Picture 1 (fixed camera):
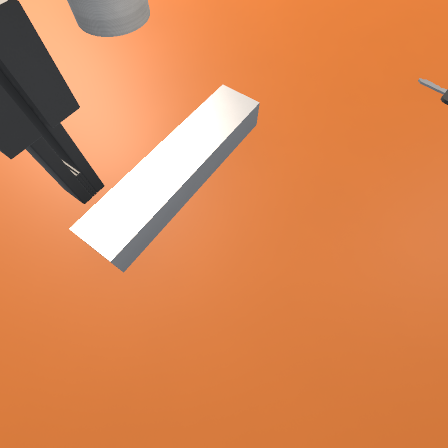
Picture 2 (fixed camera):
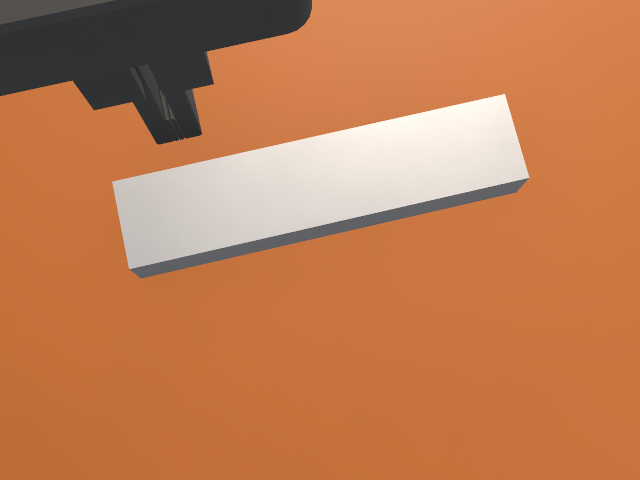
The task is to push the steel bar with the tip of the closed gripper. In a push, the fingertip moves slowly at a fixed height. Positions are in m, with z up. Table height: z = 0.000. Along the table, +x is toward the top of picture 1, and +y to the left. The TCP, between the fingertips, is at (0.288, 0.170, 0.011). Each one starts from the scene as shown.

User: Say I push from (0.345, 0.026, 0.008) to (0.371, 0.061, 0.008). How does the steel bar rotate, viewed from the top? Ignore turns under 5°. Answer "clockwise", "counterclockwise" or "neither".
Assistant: counterclockwise

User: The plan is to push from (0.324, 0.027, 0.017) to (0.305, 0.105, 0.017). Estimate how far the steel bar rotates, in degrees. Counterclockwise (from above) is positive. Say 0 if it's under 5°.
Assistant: 9

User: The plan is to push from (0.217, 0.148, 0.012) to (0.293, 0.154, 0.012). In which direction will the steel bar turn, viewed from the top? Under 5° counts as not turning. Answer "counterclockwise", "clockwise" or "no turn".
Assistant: clockwise

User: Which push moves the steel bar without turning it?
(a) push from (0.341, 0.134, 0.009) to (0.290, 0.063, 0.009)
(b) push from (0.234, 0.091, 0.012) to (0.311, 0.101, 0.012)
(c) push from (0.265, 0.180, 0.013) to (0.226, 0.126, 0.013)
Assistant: (b)

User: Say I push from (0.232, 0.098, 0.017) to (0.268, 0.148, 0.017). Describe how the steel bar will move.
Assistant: It slides, and turns clockwise by about 25° (seen from above).

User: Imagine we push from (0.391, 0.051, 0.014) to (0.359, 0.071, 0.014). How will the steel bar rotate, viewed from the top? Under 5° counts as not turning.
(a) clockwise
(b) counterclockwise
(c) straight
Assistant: c

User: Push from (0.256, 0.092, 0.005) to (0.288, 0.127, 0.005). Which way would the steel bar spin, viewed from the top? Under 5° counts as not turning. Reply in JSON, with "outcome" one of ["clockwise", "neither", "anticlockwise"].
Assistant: {"outcome": "clockwise"}
